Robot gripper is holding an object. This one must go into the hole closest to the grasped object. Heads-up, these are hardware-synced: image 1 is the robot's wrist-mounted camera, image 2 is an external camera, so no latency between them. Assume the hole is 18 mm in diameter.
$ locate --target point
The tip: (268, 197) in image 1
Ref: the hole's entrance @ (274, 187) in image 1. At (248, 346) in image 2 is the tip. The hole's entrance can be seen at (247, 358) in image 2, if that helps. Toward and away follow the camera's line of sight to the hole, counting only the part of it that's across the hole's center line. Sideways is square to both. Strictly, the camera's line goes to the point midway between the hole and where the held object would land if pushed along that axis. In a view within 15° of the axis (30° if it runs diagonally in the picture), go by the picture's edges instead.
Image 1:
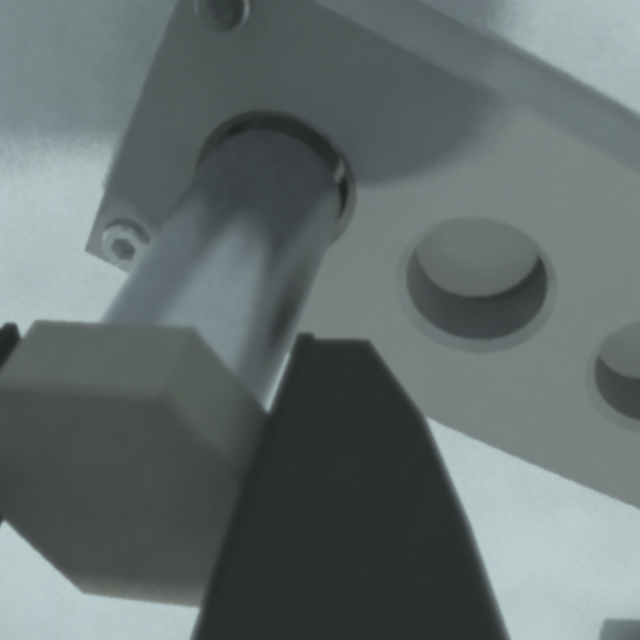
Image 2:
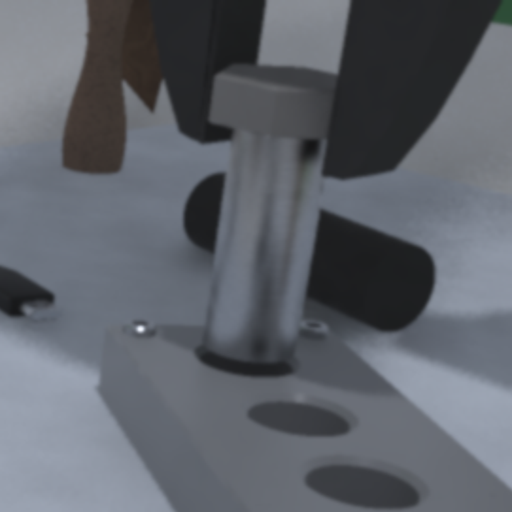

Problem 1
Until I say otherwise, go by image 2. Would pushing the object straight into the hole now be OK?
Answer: Yes. It's lined up and straight, so slide it straight in.
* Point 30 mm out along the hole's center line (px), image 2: (270, 207)
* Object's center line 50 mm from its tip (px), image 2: (289, 84)
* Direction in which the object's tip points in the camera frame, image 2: [-0.06, 0.91, 0.41]
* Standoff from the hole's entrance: 3 mm
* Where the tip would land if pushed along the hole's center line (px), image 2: (246, 358)
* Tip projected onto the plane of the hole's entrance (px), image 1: (274, 187)
